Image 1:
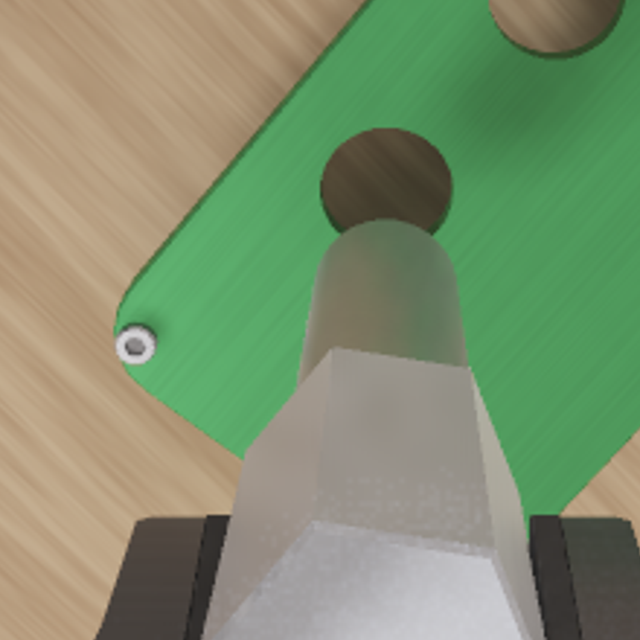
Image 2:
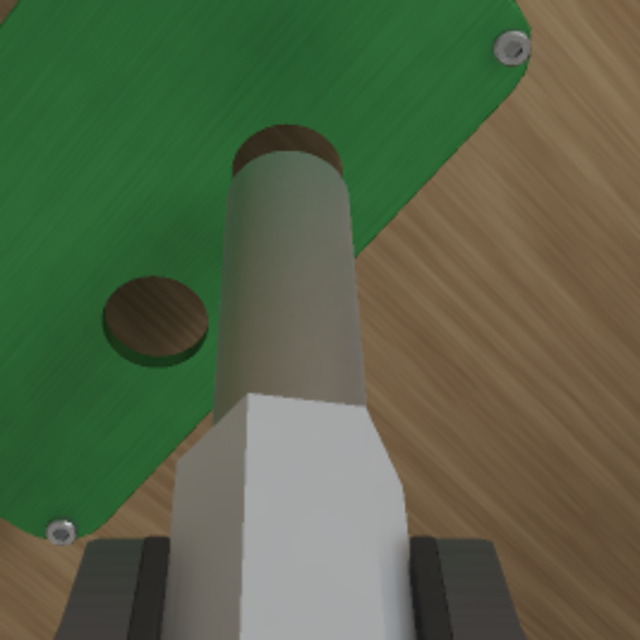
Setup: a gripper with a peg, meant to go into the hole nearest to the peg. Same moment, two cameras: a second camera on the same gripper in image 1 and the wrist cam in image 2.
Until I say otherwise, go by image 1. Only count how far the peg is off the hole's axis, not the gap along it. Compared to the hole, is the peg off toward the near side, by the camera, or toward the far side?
Toward the far side, 5 mm.

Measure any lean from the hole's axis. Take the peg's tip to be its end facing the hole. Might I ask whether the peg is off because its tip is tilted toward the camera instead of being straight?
No
